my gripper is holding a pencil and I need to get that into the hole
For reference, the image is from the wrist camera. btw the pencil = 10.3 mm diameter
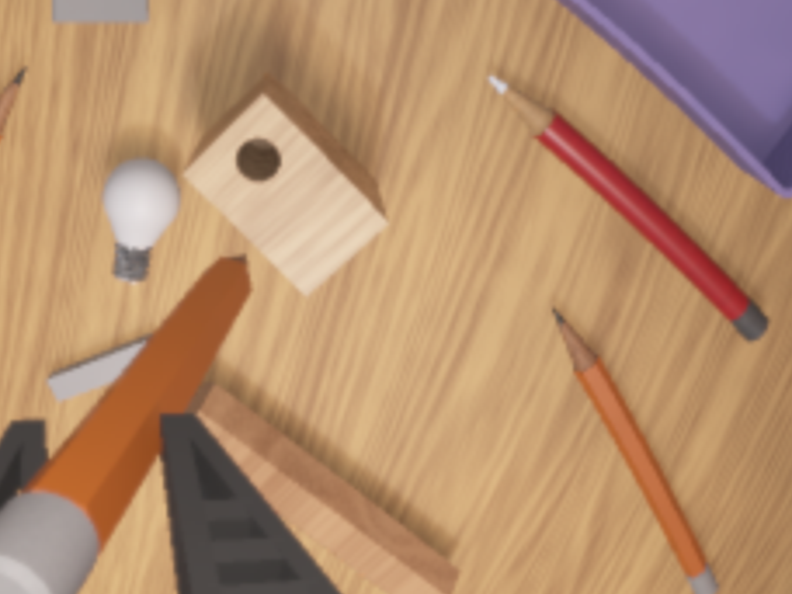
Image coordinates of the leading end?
(244, 256)
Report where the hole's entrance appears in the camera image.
(258, 160)
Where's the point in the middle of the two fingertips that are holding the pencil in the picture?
(103, 432)
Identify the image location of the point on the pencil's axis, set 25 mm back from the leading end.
(226, 283)
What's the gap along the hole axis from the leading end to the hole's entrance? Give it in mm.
Can't tell exactly when looking along the axis: about 35 to 62 mm. A look from the side would settle it.
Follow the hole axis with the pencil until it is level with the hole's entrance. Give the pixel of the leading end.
(255, 192)
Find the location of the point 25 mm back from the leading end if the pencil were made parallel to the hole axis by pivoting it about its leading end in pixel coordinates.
(236, 298)
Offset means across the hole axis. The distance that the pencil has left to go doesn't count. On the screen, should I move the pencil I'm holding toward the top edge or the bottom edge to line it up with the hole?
top
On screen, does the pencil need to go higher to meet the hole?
Yes
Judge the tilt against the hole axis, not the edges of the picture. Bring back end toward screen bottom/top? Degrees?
Toward screen bottom, 6°
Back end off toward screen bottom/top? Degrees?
Toward screen top, 6°
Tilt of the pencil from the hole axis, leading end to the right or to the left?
right
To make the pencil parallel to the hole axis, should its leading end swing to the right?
no
